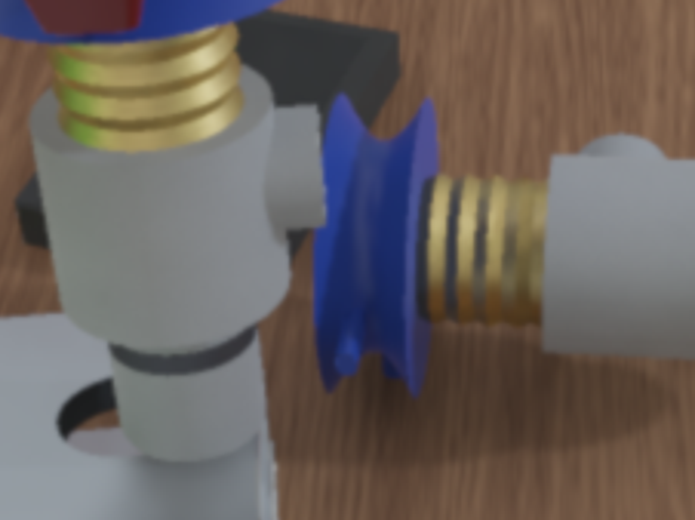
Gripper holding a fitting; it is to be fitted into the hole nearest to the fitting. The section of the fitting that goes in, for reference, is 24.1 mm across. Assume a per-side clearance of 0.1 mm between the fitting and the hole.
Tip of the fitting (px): (194, 420)
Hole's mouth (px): (128, 413)
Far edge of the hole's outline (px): (123, 374)
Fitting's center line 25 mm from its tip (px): (176, 292)
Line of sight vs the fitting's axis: 55°
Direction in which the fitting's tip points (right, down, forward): [0.05, 0.82, 0.57]

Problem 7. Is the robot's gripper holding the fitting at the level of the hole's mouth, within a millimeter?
Yes
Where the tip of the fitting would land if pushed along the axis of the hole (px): (194, 421)

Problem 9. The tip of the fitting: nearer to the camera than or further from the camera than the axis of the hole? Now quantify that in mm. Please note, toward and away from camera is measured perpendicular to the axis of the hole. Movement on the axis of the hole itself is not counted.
Nearer, 4.9 mm

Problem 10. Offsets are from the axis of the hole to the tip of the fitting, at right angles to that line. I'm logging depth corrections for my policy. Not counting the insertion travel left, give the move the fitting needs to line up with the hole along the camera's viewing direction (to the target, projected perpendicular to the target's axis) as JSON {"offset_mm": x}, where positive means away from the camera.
{"offset_mm": 4.9}
